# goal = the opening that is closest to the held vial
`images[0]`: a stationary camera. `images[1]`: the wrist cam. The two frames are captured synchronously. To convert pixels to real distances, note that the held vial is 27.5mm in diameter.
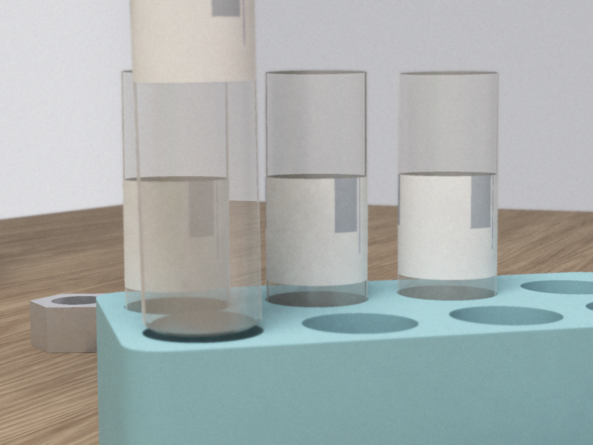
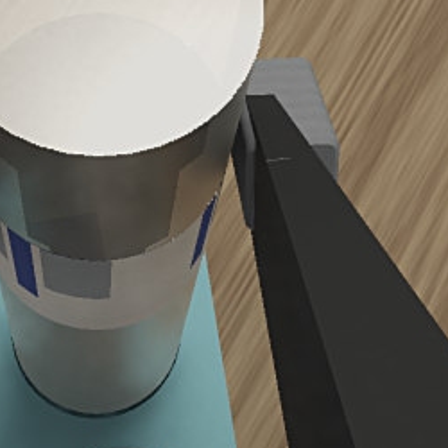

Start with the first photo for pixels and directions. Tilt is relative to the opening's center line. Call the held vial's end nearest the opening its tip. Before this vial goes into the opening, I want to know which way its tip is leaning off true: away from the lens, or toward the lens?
Away from the lens
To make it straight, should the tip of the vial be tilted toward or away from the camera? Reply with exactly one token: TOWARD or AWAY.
TOWARD
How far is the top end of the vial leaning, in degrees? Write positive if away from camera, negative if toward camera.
-3°
